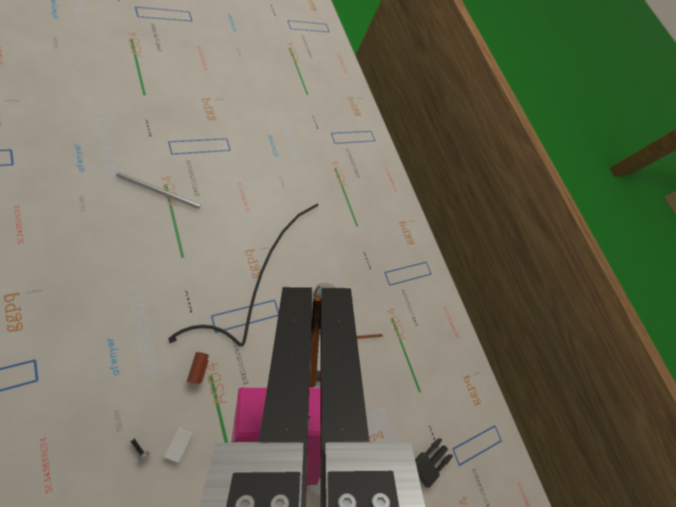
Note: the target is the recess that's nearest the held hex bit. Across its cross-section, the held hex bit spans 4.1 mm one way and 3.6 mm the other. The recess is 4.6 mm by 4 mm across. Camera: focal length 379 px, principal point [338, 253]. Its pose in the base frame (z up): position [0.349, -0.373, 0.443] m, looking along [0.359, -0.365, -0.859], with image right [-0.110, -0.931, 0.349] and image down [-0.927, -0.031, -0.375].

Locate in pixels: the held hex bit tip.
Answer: [312, 385]
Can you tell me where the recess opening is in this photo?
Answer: [306, 417]
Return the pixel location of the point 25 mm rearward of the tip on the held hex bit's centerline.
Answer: [314, 349]
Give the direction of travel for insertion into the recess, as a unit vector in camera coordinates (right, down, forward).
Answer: [-0.22, 0.85, 0.48]
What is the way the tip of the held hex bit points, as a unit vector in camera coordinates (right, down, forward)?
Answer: [-0.08, 0.87, 0.49]
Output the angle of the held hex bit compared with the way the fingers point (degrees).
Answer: 90°
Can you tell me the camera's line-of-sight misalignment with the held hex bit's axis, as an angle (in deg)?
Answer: 41°
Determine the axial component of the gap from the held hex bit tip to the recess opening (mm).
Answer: 26 mm
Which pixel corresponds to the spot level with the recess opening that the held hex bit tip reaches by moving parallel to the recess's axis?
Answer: [303, 417]
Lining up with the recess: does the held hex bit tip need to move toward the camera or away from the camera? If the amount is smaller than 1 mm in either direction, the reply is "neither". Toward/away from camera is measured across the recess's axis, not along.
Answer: neither
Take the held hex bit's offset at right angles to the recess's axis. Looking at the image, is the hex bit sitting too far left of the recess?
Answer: Yes
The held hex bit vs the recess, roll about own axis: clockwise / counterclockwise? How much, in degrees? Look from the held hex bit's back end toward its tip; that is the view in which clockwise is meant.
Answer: Can't tell exactly from this view: somewhere between 5° clockwise and 32° counterclockwise. I'd look again from closer, or from another side.
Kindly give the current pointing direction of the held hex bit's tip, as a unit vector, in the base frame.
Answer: [-0.62, -0.13, -0.78]
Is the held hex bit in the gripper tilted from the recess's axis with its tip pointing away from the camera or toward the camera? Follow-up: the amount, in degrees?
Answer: away, 1°
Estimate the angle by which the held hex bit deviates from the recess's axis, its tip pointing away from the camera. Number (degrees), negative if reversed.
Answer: 1
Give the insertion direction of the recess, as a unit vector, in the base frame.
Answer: [-0.59, 0.00, -0.81]
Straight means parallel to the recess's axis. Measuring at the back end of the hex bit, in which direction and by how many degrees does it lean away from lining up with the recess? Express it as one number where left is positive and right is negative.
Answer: +8°
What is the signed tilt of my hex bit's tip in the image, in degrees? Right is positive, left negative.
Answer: 8°
